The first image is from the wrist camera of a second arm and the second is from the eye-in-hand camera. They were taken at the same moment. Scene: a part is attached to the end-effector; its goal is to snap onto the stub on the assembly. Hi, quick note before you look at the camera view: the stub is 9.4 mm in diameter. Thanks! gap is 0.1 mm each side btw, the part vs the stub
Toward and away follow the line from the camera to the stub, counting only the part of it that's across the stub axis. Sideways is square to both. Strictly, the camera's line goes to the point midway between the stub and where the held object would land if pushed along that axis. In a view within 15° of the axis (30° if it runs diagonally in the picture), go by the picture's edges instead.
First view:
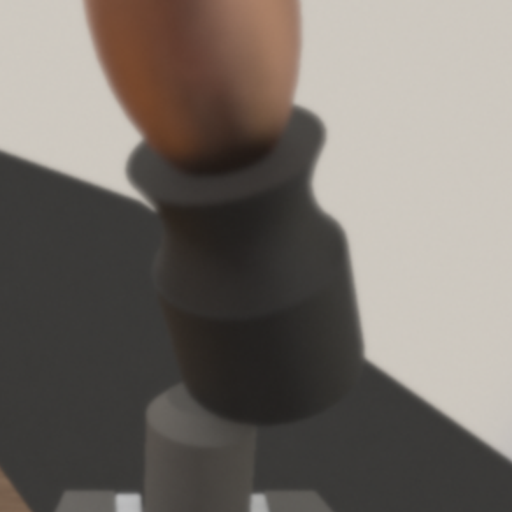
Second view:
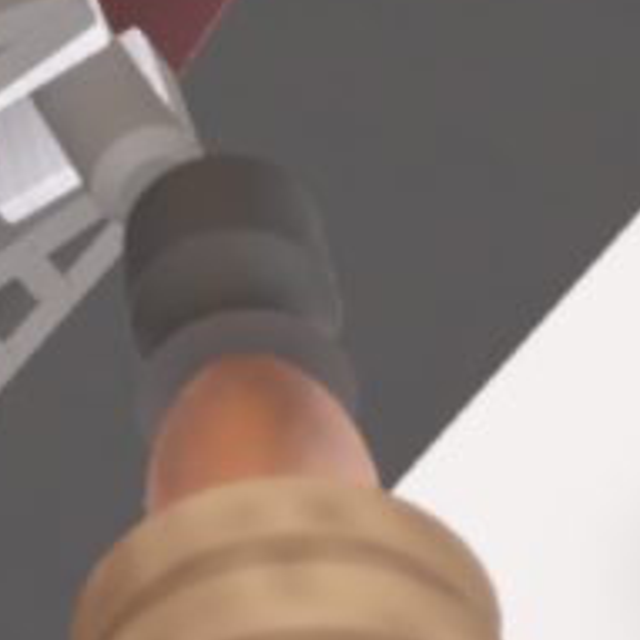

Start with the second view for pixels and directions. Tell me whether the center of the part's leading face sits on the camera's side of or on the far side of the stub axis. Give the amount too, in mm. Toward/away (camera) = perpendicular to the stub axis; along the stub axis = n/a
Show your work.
The second view: leading end at (221, 239), stub at (154, 188)
The first view: leading end at (270, 359), stub at (201, 398)
Let g be the gap along the axis, d the offset away from the second view's camera, and s the offset to the right in the second view
s ≈ 2.1 mm
In the second view it looks 6.3 mm out along the axis: 0.67 g + 0.74 d - 0.01 s = 6.3
In the first view it looks 5.7 mm across the axis (right is positive): 0.99 d - 0.1 s = 5.7
Solving: g = 2.8 mm, d = 6.0 mm
So: Far side, 6.0 mm
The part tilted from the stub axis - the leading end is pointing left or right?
Right
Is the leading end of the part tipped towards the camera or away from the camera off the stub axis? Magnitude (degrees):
Away, 16°
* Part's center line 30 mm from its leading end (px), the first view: (199, 42)
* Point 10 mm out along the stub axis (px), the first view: (206, 290)
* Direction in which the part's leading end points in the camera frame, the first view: [0.28, 0.84, 0.46]
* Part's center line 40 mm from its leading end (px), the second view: (277, 600)
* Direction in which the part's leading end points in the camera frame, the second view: [0.02, -0.45, 0.89]
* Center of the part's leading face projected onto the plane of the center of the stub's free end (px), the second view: (207, 219)
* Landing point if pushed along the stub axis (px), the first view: (268, 388)
